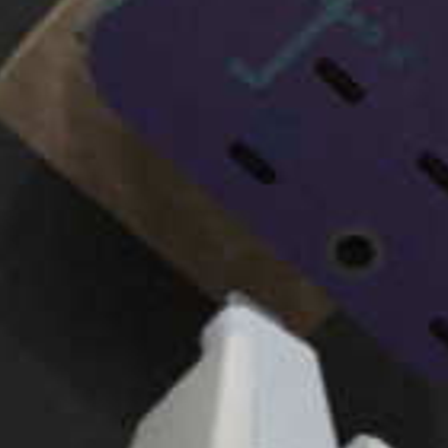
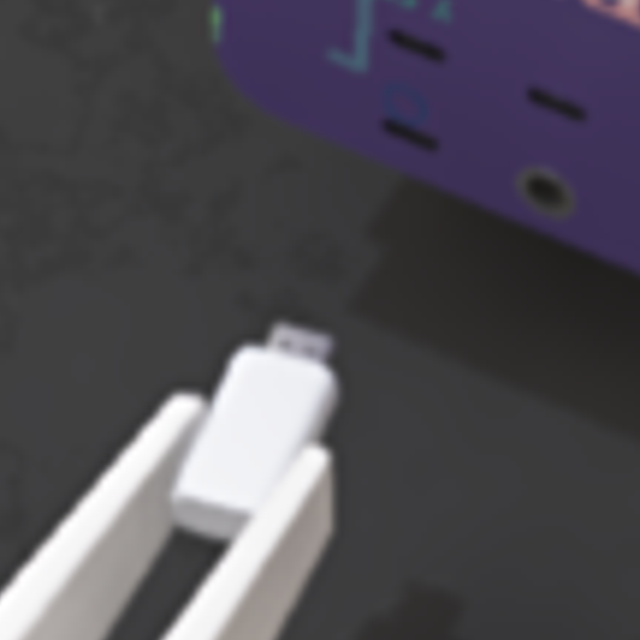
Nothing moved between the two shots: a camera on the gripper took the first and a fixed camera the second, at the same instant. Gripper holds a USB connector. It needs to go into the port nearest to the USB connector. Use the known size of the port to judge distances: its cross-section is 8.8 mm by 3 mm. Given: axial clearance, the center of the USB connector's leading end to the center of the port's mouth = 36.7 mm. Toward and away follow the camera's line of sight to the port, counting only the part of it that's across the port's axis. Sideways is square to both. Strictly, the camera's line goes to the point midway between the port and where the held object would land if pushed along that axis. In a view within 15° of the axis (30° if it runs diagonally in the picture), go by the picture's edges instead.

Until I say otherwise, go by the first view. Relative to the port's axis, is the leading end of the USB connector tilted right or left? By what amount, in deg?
Left, 8.4°
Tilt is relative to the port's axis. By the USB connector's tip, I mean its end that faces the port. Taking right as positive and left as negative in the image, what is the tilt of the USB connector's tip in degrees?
-8.4°
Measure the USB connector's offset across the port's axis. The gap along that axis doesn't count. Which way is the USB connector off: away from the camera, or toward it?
away
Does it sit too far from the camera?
Yes.
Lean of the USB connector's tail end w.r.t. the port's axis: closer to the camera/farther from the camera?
Farther
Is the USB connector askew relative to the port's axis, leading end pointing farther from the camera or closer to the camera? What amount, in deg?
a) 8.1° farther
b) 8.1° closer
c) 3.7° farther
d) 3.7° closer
d
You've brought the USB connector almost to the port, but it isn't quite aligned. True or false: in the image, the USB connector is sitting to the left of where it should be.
False
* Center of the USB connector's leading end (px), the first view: (253, 312)
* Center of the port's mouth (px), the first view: (253, 163)
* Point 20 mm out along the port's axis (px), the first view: (245, 224)
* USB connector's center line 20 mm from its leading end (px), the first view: (270, 422)
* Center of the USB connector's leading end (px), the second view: (305, 336)
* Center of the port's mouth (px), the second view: (410, 135)
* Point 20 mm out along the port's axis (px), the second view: (341, 234)
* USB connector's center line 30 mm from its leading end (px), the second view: (227, 505)
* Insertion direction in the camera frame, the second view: [0.49, -0.69, 0.53]
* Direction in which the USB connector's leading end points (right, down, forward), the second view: [0.34, -0.72, 0.60]
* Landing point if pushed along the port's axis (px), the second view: (433, 151)
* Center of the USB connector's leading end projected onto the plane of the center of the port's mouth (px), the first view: (264, 185)
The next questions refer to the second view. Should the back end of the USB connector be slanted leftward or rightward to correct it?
It should be slanted leftward.
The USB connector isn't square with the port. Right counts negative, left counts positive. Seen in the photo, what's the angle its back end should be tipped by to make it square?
7.6°
